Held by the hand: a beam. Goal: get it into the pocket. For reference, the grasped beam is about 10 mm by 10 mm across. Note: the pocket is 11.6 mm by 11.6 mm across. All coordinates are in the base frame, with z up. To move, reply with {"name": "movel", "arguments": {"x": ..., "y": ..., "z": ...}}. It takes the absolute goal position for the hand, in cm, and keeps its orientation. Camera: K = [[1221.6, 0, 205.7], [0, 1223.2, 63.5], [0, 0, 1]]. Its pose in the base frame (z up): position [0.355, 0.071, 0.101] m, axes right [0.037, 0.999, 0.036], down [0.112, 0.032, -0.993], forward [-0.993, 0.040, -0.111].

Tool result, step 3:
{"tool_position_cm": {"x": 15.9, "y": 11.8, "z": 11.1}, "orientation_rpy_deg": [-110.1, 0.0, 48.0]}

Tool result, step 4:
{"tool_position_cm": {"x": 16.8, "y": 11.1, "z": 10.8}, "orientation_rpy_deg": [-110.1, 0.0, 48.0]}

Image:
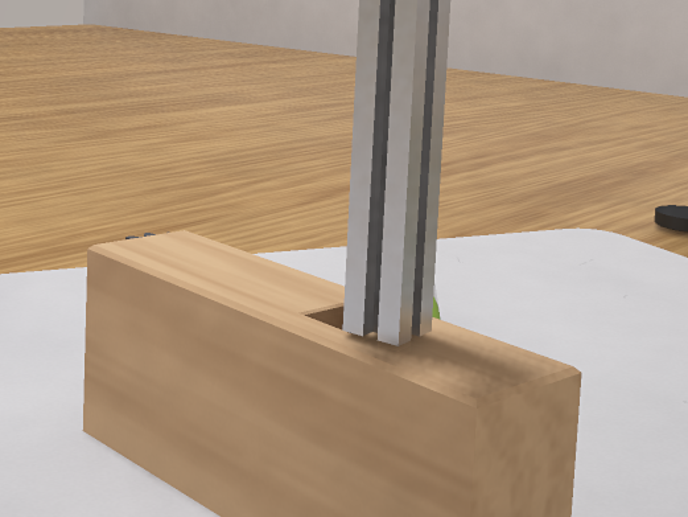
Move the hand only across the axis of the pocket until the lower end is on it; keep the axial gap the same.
{"name": "movel", "arguments": {"x": 15.8, "y": 10.7, "z": 10.8}}
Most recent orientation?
[-110.1, 0.0, 48.0]
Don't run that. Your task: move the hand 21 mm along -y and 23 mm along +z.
{"name": "movel", "arguments": {"x": 16.8, "y": 9.0, "z": 13.1}}
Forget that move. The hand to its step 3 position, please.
{"name": "movel", "arguments": {"x": 15.9, "y": 11.8, "z": 11.1}}
